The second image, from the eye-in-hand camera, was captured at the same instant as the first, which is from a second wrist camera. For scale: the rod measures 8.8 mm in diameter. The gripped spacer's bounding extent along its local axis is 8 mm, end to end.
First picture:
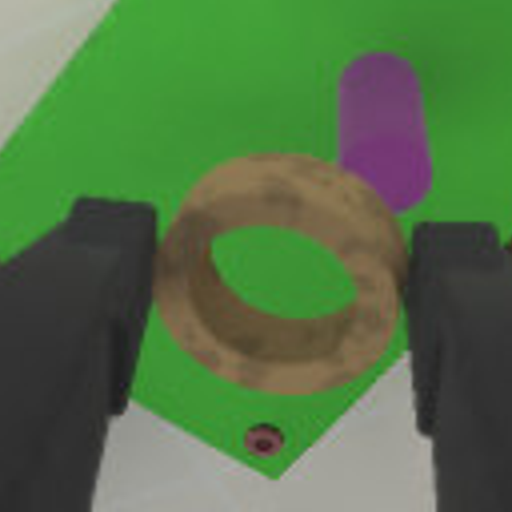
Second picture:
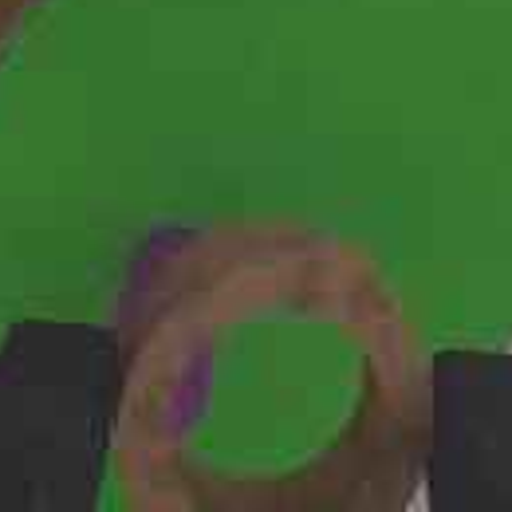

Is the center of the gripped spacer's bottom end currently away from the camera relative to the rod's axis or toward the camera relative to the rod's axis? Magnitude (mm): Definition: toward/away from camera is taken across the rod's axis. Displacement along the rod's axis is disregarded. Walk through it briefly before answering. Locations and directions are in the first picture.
The first picture: leading end at (290, 253), rod at (386, 175)
The second picture: leading end at (262, 372), rod at (151, 385)
Let g be the gap along the axis, d the offset away from the first picture's camera, and s the offset to the right in the first picture
s ≈ -8.9 mm
In the first picture it looks 6.5 mm out along the axis: 0.48 g + 0.88 d + 0.06 s = 6.5
In the second picture it looks -2.5 mm out along the axis: 0.45 g - 0.87 d + 0.22 s = -2.5
Solving: g = 6.9 mm, d = 4.2 mm
=> 4.2 mm away

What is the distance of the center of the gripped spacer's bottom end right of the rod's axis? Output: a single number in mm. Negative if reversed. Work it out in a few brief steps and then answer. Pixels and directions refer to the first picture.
Leading end at (290, 253), rod at (386, 175)
Gap along the axis ≈ 7.0 mm
Pushed straight on, it lands at (292, 215)
Its miss has a component of 94.5 px left
Scale that way ≈ 10.67 px/mm
Offset = 94.5 / 10.67 = 8.9 mm
=> -8.9

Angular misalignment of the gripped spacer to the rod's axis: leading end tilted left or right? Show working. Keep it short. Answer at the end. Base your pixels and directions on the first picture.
Leading end at (290, 253)
10 mm back along its center line: (266, 313)
If it were straight, that would be at (287, 313)
The difference has a component of 20.9 px left
At about 12.03 px/mm, that's 20.9 / 12.03 = 1.7 mm
Its rear end leans asin(1.7 / 10) = 10° that way, so its leading end points right
=> right

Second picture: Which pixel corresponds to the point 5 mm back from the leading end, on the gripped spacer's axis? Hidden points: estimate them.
(272, 406)

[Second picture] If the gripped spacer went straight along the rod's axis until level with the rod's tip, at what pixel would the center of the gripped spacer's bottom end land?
(266, 327)
